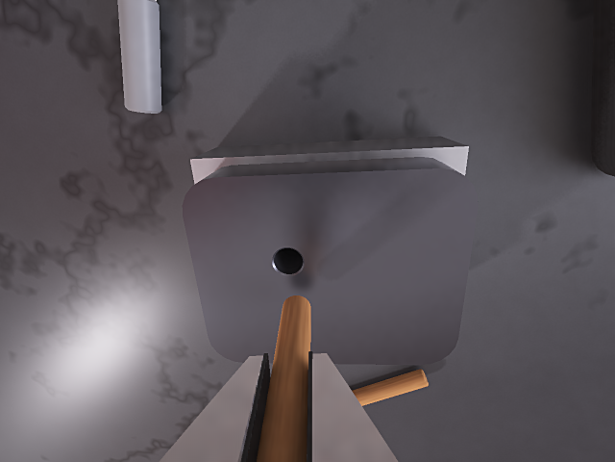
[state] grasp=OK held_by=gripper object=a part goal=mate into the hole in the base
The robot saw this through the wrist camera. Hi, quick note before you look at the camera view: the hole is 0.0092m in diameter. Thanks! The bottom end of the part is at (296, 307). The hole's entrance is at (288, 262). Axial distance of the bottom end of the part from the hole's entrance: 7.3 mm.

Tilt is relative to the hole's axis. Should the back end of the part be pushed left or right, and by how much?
Left, 2°

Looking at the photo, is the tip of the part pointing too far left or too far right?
It's pointing too far left.

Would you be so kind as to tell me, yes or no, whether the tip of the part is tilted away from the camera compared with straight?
Yes

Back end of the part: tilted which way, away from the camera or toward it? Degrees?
Toward the camera, 6°

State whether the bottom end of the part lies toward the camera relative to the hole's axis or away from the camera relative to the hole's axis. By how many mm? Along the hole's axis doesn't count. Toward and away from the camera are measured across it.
away, 10.4 mm

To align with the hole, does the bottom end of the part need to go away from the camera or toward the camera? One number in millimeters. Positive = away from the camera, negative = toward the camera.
-10.4

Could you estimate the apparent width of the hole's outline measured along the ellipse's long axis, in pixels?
29 px

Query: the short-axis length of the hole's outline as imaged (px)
26 px

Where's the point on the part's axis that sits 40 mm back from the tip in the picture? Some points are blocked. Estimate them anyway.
(287, 417)

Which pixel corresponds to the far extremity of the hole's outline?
(285, 274)

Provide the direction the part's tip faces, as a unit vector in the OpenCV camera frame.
[0.02, -0.30, 0.95]

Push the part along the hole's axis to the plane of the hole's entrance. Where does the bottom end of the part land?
(299, 293)
